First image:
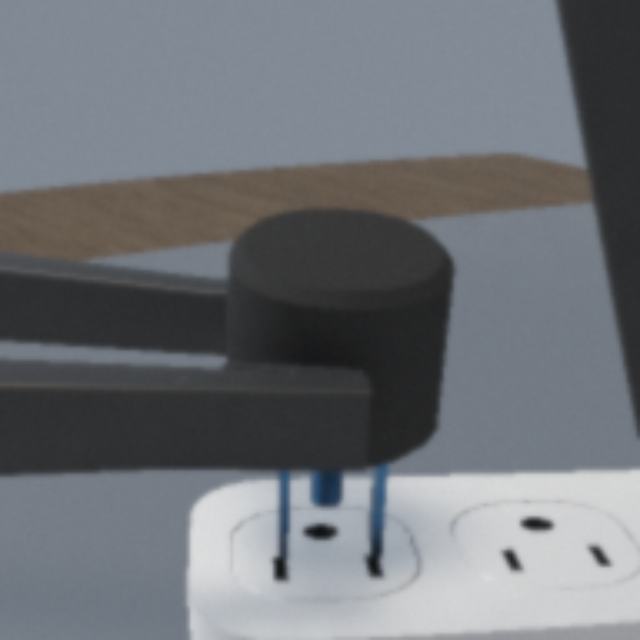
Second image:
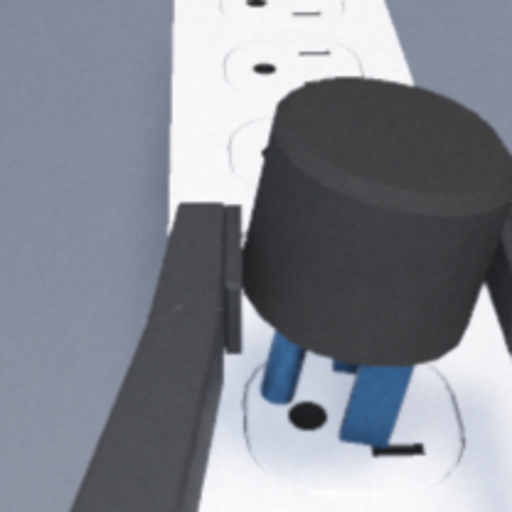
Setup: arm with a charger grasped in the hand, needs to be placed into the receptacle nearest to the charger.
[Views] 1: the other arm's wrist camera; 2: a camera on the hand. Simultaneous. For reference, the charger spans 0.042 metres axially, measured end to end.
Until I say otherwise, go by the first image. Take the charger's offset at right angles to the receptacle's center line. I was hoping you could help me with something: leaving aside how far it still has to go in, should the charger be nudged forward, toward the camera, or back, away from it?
forward
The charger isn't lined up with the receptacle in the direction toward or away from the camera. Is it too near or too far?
Too far
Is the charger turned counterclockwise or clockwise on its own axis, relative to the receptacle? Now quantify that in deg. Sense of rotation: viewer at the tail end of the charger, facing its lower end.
3° clockwise
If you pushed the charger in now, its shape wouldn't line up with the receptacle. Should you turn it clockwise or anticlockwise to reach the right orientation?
Turn it anticlockwise.
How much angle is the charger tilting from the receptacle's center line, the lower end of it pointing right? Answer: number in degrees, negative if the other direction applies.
-2
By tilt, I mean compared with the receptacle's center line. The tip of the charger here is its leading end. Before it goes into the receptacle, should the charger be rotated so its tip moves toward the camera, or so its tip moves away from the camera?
It should be rotated so its tip moves toward the camera.
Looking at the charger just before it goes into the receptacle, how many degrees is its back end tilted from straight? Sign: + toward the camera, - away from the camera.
+11°
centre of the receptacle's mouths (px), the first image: (324, 550)
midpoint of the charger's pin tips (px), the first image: (327, 525)
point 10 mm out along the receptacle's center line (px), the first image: (324, 483)
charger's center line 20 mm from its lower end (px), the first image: (332, 402)
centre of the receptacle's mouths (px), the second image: (351, 414)
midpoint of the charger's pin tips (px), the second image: (320, 401)
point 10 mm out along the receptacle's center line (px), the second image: (355, 357)
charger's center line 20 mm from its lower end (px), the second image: (354, 282)
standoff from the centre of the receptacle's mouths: 2 mm
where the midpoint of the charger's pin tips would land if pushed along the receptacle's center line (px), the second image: (319, 410)
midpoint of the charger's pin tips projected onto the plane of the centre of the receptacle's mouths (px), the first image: (327, 536)
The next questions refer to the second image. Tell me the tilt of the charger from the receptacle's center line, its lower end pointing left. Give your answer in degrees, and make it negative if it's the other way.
10
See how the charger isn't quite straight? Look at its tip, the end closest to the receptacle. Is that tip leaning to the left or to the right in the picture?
Left
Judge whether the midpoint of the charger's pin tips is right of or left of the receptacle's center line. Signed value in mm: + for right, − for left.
-4
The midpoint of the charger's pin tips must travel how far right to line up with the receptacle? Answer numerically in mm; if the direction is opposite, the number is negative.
4
